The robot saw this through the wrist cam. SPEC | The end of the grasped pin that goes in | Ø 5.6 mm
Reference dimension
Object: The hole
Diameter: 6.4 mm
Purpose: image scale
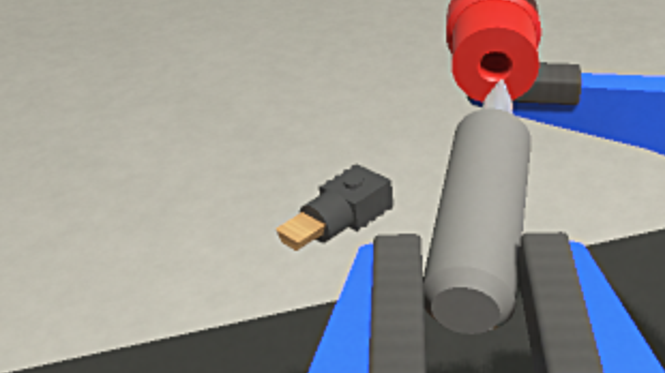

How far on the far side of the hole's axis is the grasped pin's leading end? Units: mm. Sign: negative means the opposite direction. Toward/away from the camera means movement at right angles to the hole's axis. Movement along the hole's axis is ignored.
-2

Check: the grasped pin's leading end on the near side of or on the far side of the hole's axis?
Near side

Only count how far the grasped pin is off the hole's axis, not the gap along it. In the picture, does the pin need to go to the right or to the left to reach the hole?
It needs to go to the left.

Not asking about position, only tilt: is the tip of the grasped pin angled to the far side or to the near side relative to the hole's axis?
Near side

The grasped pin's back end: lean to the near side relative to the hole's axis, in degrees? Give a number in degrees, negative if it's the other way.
-2

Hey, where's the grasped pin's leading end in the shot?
(501, 81)

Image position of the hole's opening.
(495, 66)

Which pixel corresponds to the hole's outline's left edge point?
(480, 67)

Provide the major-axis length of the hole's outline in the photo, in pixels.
30

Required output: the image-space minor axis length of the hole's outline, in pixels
26

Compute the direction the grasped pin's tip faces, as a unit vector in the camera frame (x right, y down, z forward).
[0.17, -0.61, 0.78]

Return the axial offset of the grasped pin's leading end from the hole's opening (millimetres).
10

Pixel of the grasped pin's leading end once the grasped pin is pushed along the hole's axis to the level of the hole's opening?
(499, 56)

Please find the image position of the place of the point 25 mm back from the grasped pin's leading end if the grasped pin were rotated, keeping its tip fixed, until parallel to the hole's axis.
(507, 154)
